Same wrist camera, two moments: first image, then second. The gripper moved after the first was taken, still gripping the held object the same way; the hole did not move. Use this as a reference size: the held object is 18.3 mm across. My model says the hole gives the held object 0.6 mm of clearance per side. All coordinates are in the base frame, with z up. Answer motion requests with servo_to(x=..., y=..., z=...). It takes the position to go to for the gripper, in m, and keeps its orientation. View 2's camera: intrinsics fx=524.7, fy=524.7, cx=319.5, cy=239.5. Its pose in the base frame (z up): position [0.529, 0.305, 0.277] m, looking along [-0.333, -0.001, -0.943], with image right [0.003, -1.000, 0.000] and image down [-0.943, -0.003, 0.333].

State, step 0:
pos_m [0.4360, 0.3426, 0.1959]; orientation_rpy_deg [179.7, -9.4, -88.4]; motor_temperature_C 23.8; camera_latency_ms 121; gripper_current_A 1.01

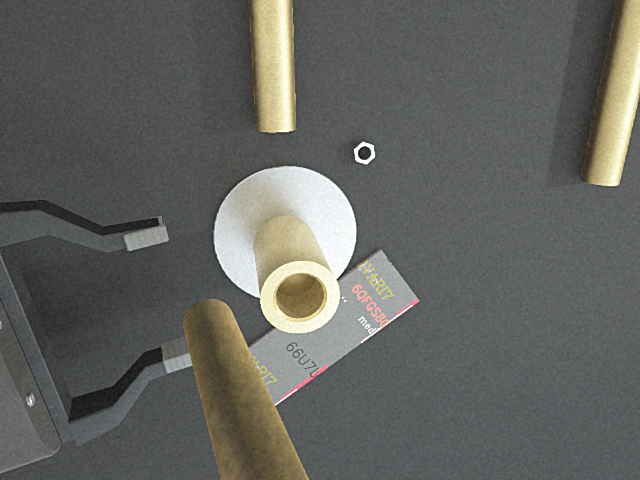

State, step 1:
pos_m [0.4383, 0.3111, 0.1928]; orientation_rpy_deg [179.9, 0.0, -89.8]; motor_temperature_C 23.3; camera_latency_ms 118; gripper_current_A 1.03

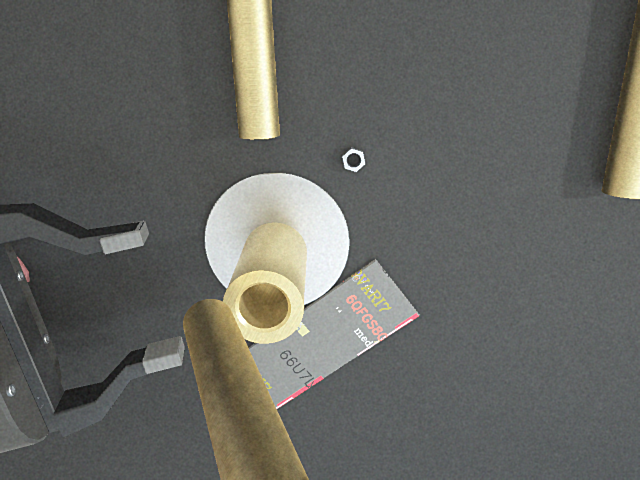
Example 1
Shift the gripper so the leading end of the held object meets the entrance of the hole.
servo_to(x=0.4376, y=0.2923, z=0.1802)
